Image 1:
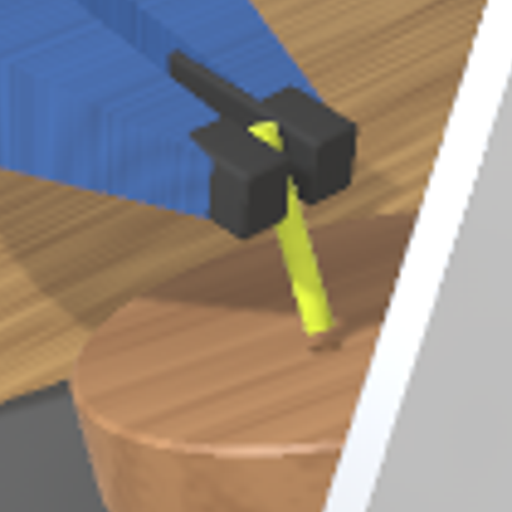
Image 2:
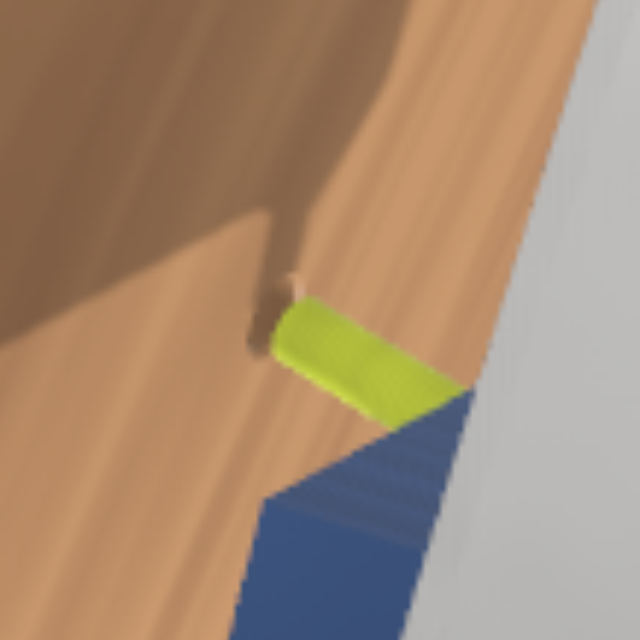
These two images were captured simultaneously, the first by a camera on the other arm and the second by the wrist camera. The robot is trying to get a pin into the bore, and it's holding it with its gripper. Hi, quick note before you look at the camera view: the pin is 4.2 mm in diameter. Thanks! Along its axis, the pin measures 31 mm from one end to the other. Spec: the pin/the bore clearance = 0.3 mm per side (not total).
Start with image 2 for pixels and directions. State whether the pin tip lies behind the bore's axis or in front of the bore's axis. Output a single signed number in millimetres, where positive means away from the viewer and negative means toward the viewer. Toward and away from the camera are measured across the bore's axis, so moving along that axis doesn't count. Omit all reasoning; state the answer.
-2

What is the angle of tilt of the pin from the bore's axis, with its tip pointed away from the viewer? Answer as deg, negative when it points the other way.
+9

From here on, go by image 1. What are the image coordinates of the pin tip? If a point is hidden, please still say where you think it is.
[320, 328]

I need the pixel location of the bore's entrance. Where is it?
[327, 346]

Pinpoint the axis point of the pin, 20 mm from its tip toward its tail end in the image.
[281, 197]

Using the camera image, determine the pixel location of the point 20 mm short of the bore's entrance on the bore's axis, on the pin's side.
[299, 218]

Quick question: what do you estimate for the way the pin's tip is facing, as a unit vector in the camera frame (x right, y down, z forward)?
[0.23, 0.89, 0.39]

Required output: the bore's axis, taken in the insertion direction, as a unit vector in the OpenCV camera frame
[0.14, 0.85, 0.51]

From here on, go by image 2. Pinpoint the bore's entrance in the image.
[276, 316]

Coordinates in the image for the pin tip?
[297, 329]

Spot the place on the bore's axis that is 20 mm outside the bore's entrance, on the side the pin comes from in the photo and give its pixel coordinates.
[554, 466]

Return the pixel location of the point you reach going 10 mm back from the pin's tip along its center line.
[422, 405]

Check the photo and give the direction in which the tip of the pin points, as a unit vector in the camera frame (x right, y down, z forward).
[-0.83, -0.39, 0.40]

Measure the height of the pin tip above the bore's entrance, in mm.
2

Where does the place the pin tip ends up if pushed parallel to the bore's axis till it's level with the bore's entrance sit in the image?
[265, 312]

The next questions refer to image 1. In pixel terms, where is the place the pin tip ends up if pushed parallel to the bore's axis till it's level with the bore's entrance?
[323, 343]
